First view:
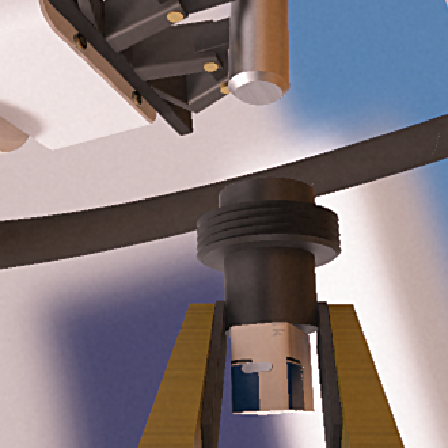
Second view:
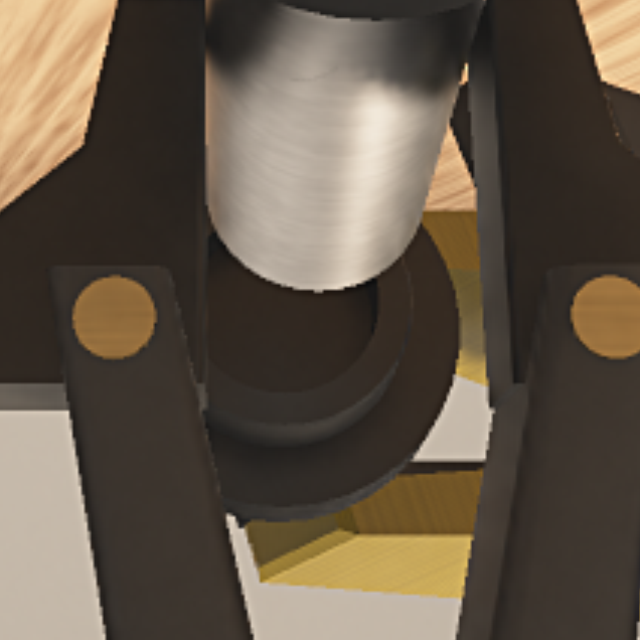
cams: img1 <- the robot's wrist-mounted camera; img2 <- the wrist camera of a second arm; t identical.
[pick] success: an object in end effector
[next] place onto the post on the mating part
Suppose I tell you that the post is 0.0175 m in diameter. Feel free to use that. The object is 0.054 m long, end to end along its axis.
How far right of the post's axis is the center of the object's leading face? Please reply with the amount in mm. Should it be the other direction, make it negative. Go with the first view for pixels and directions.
2
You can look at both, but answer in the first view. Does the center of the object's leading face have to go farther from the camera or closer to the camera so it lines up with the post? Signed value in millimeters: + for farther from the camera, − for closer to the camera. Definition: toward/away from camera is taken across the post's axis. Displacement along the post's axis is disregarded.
-1
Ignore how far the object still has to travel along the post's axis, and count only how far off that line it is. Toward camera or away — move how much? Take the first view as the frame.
1 mm toward the camera.
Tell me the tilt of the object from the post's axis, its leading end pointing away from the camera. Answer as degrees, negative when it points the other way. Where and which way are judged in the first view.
0
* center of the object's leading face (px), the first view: [267, 194]
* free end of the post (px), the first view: [258, 93]
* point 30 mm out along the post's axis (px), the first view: [257, 192]
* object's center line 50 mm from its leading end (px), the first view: [274, 394]
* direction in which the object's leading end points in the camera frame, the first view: [-0.04, -0.92, 0.38]
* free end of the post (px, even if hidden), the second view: [313, 196]
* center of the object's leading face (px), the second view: [282, 296]
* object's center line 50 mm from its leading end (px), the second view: [261, 418]
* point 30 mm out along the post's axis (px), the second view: [297, 316]
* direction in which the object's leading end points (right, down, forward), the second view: [0.01, -0.44, -0.90]
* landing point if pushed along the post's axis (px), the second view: [295, 172]
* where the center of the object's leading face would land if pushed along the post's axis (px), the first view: [267, 94]
